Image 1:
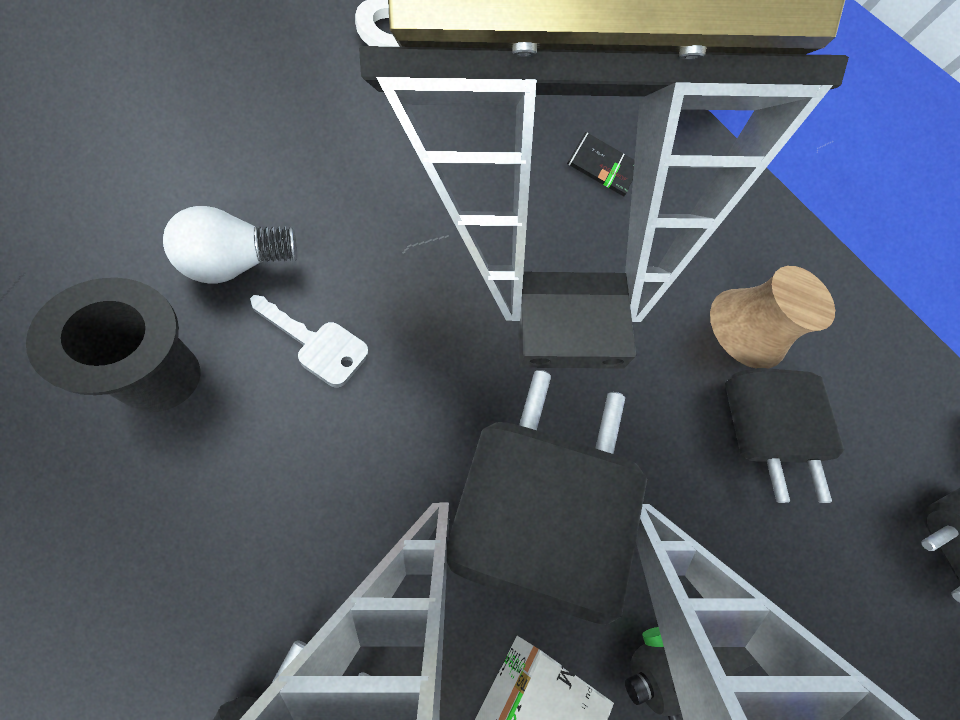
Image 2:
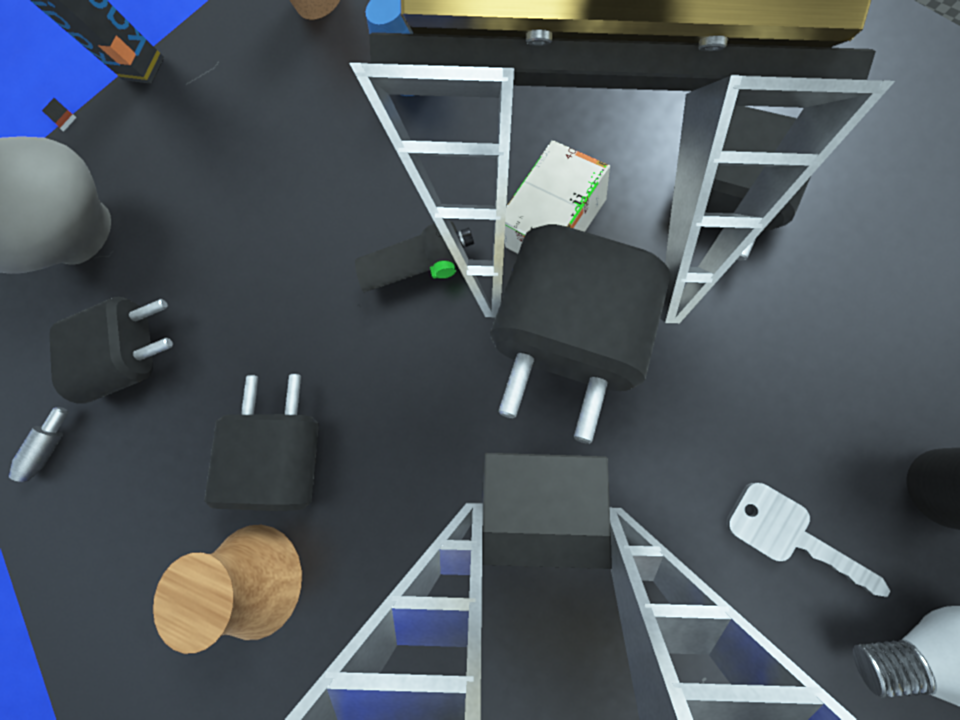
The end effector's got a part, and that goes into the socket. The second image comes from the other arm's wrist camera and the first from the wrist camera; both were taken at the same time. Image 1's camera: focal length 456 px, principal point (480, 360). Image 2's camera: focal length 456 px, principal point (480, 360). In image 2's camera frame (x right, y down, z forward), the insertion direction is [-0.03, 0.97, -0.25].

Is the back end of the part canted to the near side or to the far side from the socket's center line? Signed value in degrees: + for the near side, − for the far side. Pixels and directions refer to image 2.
-4

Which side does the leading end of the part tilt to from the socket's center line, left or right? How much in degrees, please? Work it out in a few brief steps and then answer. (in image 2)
Leading end at (544, 428)
50 mm back along its center line: (596, 252)
If it were straight, that would be at (543, 241)
The difference has a component of 53.7 px right
At about 3.78 px/mm, that's 53.7 / 3.78 = 14.2 mm
Its back end leans asin(14.2 / 50) = 16° that way, so its leading end points left
Answer: left, 16°

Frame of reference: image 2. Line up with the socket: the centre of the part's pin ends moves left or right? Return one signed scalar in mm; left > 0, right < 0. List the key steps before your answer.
Leading end at (544, 428), socket at (543, 455)
Gap along the axis ≈ 6.3 mm
Pushed straight in, it lands at (544, 455)
Its miss has a component of 1.0 px right
Scale that way ≈ 4.22 px/mm
Offset = 1.0 / 4.22 = 0.2 mm
Answer: 0.2

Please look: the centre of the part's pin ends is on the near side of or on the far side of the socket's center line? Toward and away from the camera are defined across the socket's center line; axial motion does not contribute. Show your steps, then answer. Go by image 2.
Image 2: leading end at (544, 428), socket at (543, 455)
Image 1: leading end at (579, 383), socket at (576, 362)
Let g be the gap along the axis, d the offset away from image 2's camera, and s the offset to the right in image 2
s ≈ 0.2 mm
In image 2 it looks 6.4 mm out along the axis: 1.0 g - 0.05 d = 6.4
In image 1 it looks 0.5 mm across the axis (right is positive): -0.37 d - 0.93 s = 0.5
Solving: g = 6.3 mm, d = -1.9 mm
Answer: near side

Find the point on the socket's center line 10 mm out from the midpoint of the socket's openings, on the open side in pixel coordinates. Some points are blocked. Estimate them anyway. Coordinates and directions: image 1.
(578, 399)

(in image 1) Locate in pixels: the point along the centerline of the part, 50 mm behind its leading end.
(527, 594)

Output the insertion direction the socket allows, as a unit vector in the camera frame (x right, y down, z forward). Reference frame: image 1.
[0.00, -0.94, 0.34]

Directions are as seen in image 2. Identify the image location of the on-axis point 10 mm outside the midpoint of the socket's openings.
(543, 414)

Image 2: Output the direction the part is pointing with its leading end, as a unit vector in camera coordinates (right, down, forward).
[-0.32, 0.91, -0.27]

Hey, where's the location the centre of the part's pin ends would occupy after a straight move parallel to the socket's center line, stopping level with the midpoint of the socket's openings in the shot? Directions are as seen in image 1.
(578, 359)

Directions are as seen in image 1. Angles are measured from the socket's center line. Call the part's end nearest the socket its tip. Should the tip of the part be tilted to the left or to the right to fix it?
The tip should be tilted to the left.

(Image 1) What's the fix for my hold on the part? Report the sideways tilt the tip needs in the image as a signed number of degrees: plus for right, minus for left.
-17°
